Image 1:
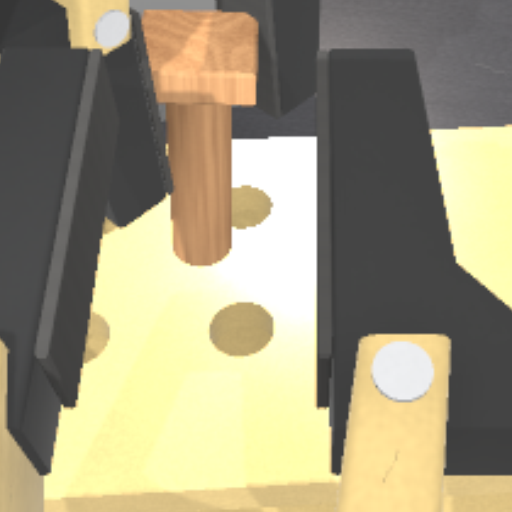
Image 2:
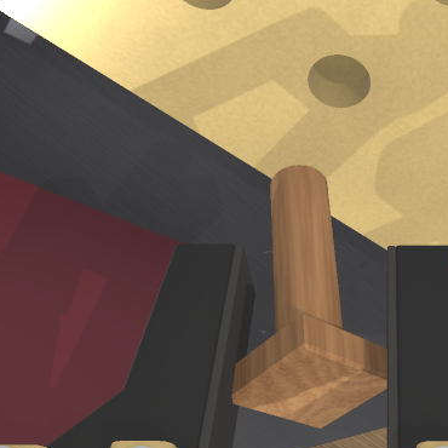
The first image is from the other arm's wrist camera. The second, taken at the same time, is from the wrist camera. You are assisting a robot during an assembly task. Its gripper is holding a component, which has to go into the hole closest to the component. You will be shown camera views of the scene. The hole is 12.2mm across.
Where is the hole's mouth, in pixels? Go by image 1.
(241, 328)
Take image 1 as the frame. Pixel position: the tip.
(202, 247)
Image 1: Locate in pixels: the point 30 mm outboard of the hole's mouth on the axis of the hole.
(227, 220)
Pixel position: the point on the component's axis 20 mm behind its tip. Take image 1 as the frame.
(200, 151)
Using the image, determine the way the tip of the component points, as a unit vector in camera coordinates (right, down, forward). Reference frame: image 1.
[-0.06, 0.80, 0.59]
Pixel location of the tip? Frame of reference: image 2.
(299, 183)
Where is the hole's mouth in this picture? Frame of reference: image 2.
(339, 82)
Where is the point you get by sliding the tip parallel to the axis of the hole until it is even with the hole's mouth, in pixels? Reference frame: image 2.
(310, 81)
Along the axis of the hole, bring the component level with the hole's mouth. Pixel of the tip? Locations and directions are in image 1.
(218, 347)
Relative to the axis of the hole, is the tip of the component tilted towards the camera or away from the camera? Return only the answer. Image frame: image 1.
Towards
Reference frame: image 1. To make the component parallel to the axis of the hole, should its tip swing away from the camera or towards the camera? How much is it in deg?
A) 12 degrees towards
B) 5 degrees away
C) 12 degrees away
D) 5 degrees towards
B
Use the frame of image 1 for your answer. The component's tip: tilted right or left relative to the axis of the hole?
Left
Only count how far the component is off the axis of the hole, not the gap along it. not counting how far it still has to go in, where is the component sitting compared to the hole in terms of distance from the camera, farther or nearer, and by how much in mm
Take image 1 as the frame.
nearer, 3.1 mm
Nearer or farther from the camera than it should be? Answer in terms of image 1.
nearer
